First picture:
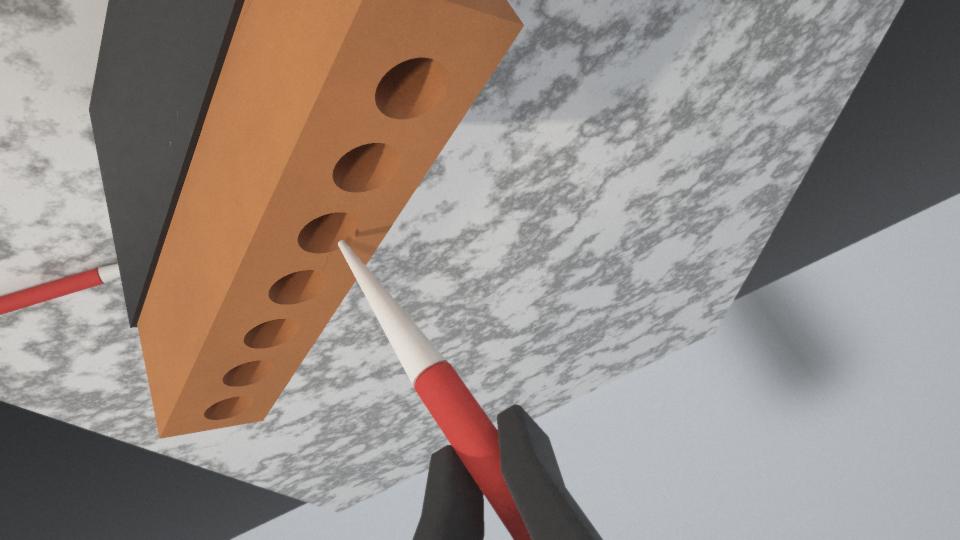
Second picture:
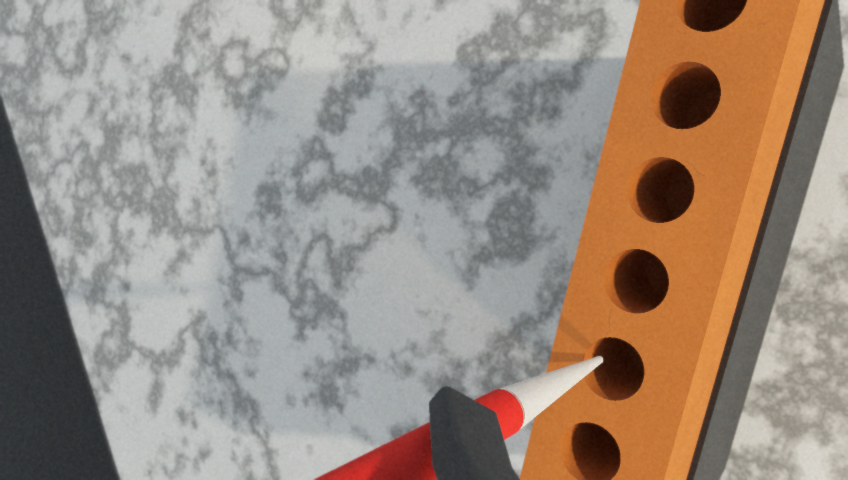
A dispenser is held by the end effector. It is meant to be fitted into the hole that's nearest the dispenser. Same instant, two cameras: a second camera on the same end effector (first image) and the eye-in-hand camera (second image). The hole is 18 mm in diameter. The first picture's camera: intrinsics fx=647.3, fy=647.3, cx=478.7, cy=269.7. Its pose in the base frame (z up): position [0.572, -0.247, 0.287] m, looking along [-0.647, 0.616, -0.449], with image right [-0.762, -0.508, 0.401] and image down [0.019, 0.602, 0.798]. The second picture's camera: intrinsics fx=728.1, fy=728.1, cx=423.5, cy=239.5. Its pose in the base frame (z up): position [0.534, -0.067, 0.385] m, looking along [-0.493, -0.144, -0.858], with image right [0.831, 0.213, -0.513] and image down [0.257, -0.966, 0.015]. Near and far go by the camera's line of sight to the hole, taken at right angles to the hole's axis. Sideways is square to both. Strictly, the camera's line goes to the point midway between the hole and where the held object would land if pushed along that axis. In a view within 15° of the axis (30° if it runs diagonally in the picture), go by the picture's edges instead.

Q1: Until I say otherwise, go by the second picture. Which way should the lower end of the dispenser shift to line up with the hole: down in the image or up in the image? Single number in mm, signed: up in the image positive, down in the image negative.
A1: -4

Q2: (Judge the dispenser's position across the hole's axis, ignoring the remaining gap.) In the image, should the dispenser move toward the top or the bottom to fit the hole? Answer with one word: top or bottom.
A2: bottom

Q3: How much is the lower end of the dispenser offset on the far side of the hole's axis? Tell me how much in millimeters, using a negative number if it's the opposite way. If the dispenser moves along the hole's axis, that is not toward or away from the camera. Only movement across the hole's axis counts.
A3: 1

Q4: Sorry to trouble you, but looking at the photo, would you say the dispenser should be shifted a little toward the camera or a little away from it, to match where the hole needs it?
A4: toward

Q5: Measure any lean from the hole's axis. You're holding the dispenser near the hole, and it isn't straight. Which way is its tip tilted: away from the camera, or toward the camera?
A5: toward

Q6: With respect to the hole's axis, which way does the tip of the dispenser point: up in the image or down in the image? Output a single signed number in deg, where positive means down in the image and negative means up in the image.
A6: -0.5

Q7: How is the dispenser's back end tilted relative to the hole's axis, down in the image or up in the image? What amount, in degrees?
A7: 0.5 degrees down

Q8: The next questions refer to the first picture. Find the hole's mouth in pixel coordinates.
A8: [329, 233]

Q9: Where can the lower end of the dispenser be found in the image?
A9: [341, 242]

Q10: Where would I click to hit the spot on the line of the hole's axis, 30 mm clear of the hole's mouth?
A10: [364, 323]

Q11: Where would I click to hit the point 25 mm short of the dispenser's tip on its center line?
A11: [384, 306]

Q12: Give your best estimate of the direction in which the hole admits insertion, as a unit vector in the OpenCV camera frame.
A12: [-0.40, -0.80, 0.45]

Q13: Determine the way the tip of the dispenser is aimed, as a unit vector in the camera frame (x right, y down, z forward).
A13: [-0.56, -0.70, 0.45]

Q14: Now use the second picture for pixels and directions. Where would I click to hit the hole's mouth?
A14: [612, 368]

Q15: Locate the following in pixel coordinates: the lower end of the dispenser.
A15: [599, 359]

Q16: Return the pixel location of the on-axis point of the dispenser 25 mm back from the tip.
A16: [555, 383]

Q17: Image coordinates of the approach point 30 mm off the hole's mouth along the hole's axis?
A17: [577, 389]

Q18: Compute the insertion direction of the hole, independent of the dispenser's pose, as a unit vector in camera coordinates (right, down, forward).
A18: [0.51, -0.01, 0.86]

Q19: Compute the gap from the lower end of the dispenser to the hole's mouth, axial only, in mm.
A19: 2

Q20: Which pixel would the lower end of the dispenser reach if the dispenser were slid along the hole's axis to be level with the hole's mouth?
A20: [601, 358]

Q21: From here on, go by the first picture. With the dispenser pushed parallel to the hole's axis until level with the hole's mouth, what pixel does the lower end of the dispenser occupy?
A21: [339, 237]

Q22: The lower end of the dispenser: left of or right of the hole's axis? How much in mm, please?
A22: 2 mm right
